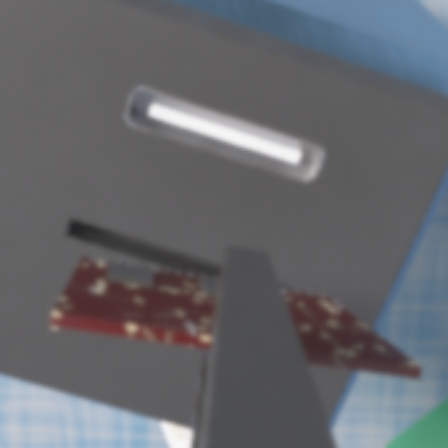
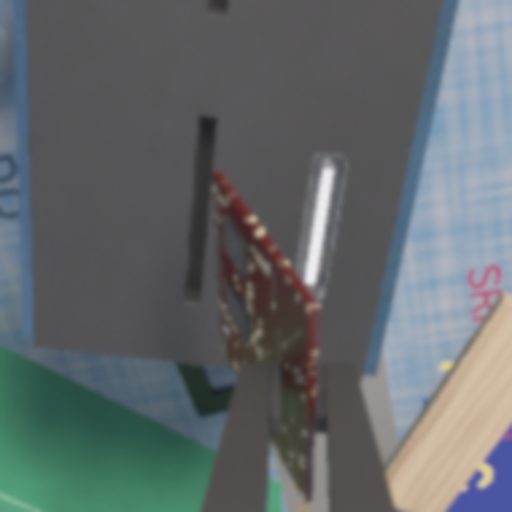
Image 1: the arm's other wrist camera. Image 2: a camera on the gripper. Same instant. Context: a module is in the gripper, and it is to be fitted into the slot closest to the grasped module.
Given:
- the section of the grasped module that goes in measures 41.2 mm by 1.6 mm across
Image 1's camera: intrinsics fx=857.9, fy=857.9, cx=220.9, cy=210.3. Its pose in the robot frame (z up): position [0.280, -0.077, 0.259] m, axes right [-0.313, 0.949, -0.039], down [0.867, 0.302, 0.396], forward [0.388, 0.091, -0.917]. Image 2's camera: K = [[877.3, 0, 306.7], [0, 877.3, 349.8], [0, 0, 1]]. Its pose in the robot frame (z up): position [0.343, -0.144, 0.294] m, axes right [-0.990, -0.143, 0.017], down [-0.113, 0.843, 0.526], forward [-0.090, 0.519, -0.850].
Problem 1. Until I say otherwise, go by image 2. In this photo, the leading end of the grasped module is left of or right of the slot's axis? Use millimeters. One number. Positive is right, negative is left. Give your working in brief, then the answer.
Leading end at (220, 264), slot at (199, 215)
Gap along the axis ≈ 15.1 mm
Pushed straight in, it lands at (224, 233)
Its miss has a component of 28.5 px right
Scale that way ≈ 4.63 px/mm
Offset = 28.5 / 4.63 = 6.2 mm
So: 6.2
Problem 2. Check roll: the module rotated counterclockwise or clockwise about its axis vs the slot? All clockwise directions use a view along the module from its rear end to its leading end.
Counterclockwise
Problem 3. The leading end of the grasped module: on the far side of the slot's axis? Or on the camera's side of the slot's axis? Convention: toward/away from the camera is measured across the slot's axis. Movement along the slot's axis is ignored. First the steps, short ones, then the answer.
Image 2: leading end at (220, 264), slot at (199, 215)
Image 1: leading end at (204, 280), slot at (180, 262)
Let g be the gap along the axis, d the offset away from image 2's camera, and s the offset to the right in image 2
s ≈ 6.1 mm
In image 2 it looks 8.7 mm out along the axis: 0.4 g + 0.92 d - 0.04 s = 8.7
In image 1 it looks 4.4 mm across the axis (right is positive): 0.98 d + 0.22 s = 4.4
Solving: g = 15.2 mm, d = 3.1 mm
So: Far side
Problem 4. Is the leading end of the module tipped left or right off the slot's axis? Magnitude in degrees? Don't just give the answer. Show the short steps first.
Leading end at (220, 264)
50 mm back along its center line: (310, 411)
If it were straight, that would be at (198, 406)
The difference has a component of 112.6 px right
At about 6.28 px/mm, that's 112.6 / 6.28 = 17.9 mm
Its rear end leans asin(17.9 / 50) = 21° that way, so its leading end points left
So: Left, 21 deg
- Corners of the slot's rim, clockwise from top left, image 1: (70, 218), (294, 288), (287, 305), (65, 236)
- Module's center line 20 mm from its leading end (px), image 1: (215, 300)
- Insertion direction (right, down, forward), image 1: [0.04, -0.40, 0.92]
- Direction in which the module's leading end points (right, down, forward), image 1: [-0.10, -0.07, 0.99]
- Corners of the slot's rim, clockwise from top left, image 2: (198, 115), (217, 118), (200, 303), (183, 301)
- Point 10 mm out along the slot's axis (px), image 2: (195, 234)
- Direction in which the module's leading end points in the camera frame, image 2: [-0.37, -0.55, 0.75]
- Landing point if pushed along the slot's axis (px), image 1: (209, 241)
